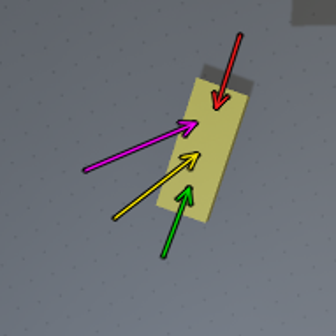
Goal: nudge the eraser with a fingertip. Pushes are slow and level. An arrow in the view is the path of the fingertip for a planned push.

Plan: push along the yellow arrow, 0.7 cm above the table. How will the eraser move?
It slides, and turns counterclockwise by about 25° (seen from above).
